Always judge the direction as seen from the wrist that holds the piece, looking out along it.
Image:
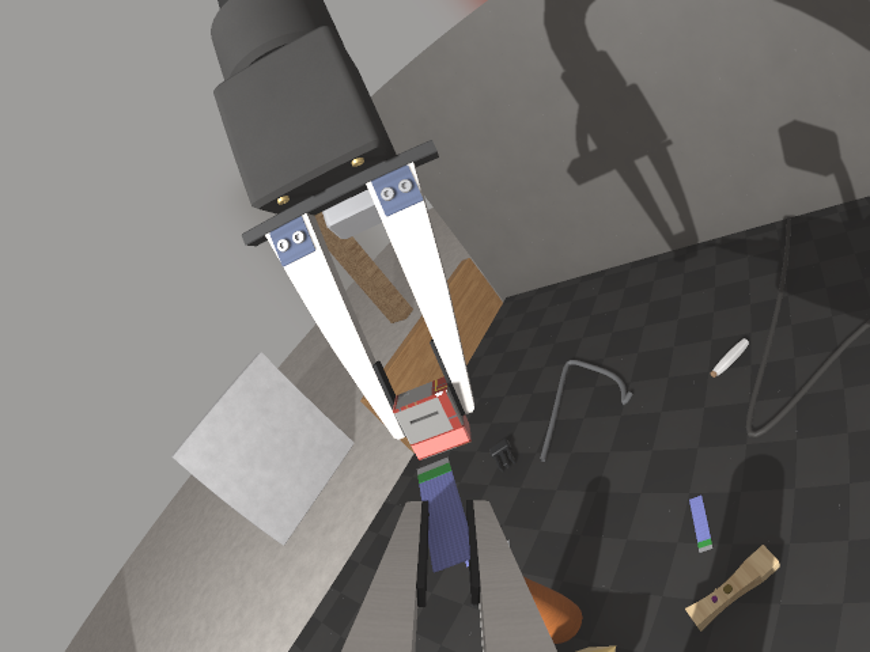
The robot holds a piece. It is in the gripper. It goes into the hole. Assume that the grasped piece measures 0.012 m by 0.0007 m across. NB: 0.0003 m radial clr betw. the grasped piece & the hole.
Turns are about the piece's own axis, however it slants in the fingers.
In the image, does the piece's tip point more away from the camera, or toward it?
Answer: away

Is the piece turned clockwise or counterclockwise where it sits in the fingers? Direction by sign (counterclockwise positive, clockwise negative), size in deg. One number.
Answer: 21

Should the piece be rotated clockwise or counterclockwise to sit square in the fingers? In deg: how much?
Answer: 21 degrees clockwise
